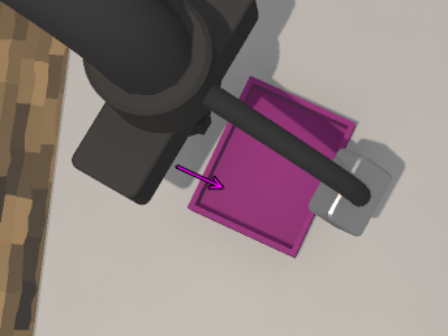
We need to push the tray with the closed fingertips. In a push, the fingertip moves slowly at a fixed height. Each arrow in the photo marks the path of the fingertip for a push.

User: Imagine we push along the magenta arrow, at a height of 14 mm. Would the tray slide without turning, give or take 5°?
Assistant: No
